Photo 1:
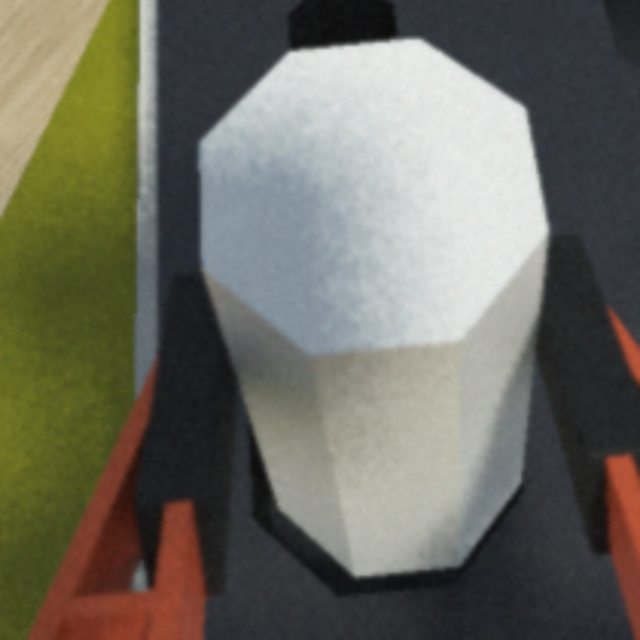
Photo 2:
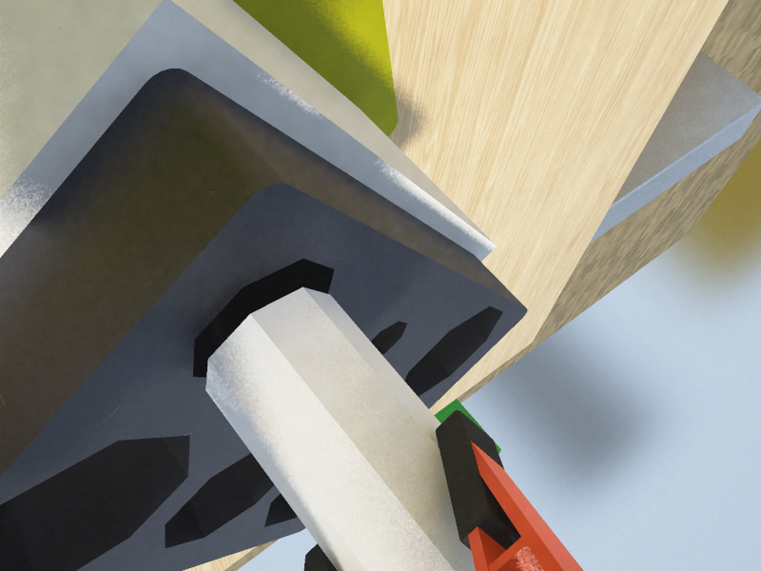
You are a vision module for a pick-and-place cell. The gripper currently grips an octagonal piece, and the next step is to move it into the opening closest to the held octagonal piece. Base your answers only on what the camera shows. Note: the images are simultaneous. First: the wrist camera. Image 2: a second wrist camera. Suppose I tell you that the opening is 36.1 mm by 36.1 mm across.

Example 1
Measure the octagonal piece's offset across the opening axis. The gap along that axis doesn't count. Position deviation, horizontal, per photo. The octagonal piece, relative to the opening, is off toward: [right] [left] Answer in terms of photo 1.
Right
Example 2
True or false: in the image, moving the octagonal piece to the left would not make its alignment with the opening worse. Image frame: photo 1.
True
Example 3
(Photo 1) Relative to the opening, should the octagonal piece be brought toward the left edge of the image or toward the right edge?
It should be brought toward the left edge.
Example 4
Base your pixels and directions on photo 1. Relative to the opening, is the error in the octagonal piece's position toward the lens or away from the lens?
Toward the lens
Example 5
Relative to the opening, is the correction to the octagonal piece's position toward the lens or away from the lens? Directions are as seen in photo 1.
Away from the lens
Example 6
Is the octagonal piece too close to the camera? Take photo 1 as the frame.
Yes.
